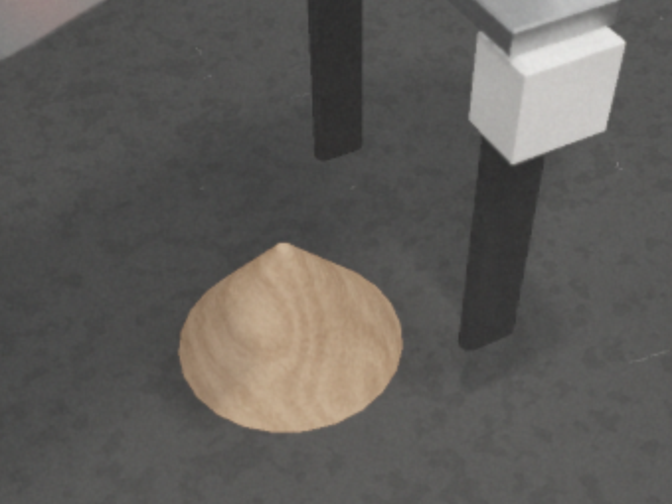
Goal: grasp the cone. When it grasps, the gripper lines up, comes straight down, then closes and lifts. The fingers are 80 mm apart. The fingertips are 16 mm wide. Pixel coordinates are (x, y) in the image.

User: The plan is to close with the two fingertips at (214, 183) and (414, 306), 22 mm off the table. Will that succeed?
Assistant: No
